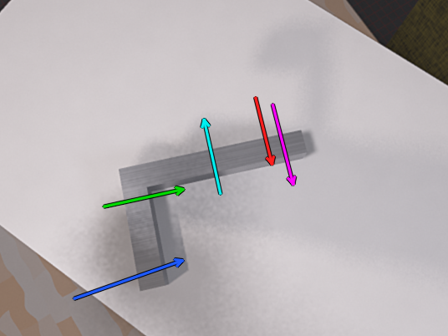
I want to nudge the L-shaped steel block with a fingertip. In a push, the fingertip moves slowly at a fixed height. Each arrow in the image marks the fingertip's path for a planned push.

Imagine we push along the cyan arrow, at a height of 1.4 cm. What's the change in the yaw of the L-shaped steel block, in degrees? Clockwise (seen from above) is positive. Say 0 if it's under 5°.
-26
